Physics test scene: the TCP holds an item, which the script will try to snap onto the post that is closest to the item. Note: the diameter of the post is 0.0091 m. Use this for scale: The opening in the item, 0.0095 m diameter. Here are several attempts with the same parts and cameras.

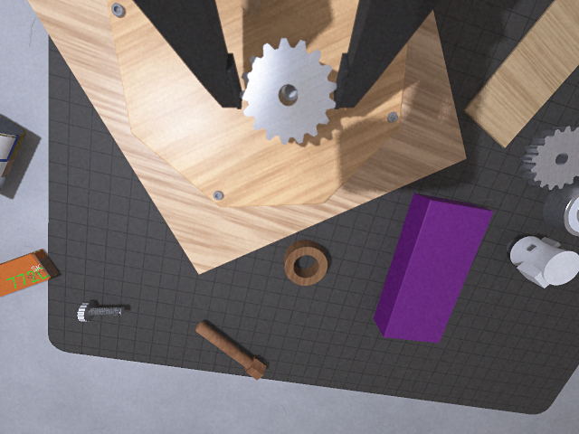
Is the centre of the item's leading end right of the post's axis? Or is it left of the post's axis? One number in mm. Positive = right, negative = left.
-1
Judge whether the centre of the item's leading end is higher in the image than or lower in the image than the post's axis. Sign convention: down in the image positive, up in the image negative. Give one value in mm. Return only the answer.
3
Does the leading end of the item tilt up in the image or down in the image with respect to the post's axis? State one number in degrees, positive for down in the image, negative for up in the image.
-7
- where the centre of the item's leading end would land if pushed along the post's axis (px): (288, 96)
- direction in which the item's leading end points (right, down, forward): [0.00, -0.39, 0.92]

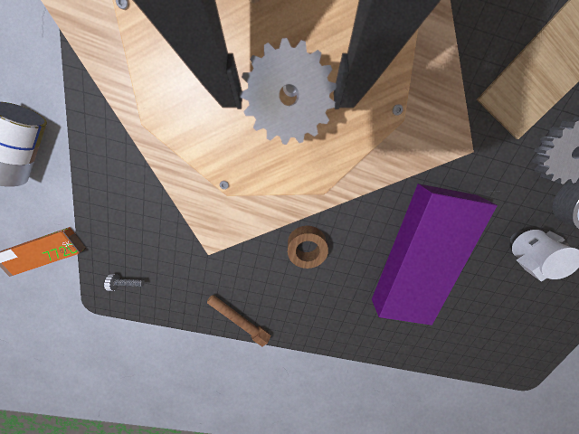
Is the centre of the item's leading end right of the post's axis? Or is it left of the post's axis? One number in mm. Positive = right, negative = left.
-2
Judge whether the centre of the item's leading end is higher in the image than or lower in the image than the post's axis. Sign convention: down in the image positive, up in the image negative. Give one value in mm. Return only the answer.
4
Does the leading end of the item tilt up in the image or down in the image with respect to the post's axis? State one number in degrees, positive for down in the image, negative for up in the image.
0
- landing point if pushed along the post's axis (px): (287, 95)
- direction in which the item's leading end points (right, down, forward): [-0.09, -0.38, 0.92]

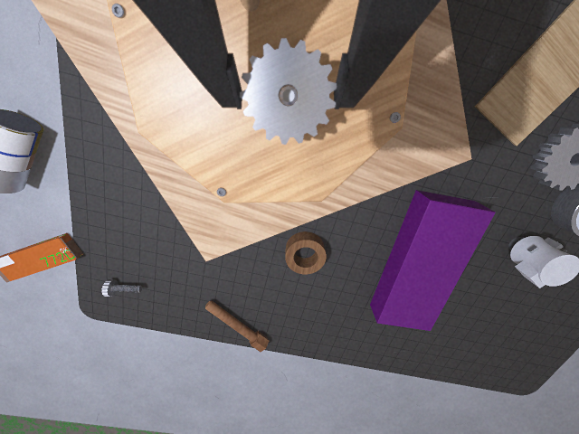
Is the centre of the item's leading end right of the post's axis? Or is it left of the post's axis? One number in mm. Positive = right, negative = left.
0
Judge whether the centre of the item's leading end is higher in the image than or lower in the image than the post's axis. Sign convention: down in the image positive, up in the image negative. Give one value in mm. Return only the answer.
0
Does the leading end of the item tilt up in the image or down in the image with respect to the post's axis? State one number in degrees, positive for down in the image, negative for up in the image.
0
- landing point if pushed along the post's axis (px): (288, 95)
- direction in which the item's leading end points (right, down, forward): [0.00, -0.39, 0.92]

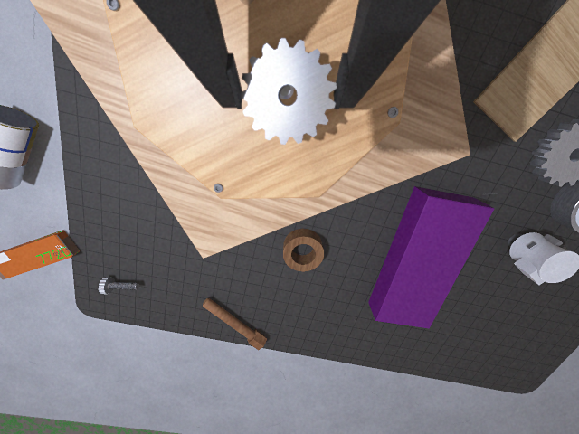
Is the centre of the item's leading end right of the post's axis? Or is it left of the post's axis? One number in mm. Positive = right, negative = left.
2
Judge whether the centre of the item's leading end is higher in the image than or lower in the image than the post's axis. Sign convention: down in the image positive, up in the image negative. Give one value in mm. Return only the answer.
3
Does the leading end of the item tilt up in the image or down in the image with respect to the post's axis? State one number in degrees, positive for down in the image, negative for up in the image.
0
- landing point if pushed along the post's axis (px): (289, 95)
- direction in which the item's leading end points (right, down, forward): [0.09, -0.39, 0.92]

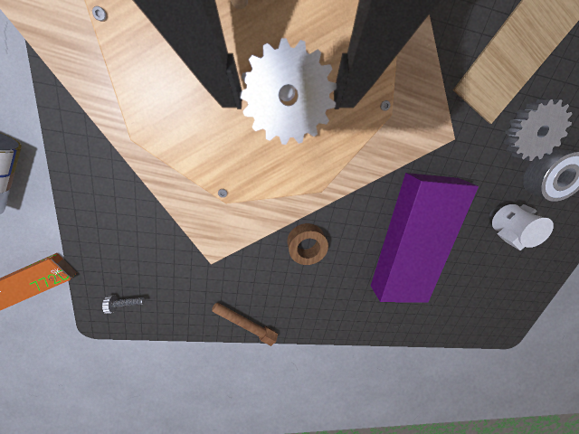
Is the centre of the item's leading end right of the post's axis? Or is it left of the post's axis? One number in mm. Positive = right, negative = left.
0
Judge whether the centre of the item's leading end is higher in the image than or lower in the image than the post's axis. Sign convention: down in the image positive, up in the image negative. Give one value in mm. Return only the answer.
2
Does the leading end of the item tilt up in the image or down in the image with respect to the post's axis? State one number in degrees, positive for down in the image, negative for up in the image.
1
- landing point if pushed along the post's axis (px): (287, 95)
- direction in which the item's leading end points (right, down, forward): [0.00, -0.39, 0.92]

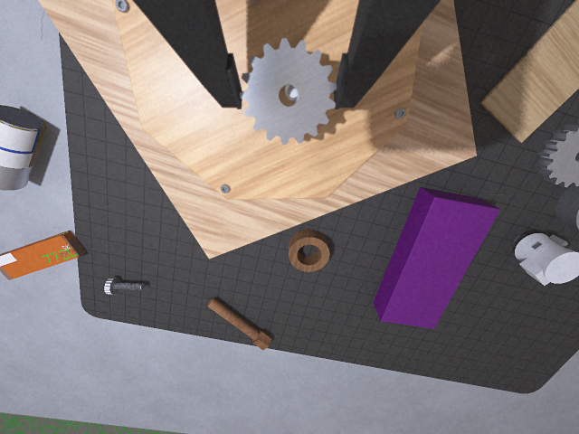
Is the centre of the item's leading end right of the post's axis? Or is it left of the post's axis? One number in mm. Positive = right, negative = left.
-3
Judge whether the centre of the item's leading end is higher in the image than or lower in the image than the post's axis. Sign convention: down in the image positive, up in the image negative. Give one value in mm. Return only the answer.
2
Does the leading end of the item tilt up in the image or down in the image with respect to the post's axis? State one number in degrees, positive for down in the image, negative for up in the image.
-2
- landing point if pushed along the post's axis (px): (288, 95)
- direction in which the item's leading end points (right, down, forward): [-0.04, -0.41, 0.91]

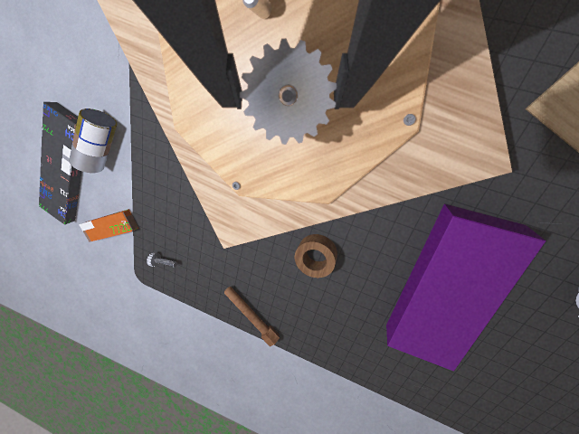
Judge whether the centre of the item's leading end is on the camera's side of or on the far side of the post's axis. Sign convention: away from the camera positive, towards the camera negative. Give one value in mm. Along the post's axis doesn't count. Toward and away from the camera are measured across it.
-3
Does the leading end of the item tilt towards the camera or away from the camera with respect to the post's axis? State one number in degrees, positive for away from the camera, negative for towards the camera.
17
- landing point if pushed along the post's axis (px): (292, 96)
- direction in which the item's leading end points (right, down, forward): [0.00, -0.39, 0.92]

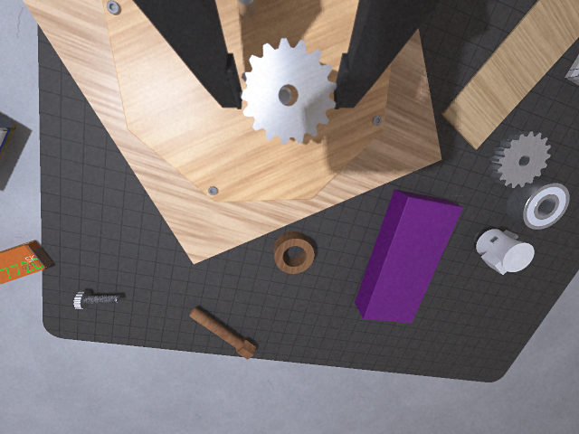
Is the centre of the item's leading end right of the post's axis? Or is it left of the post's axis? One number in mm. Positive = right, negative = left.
1
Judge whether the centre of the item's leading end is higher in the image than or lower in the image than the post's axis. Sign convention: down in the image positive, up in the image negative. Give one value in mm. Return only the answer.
1
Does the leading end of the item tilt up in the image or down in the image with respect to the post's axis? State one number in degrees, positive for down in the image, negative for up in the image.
-3
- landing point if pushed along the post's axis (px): (286, 97)
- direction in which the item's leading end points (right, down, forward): [0.00, -0.39, 0.92]
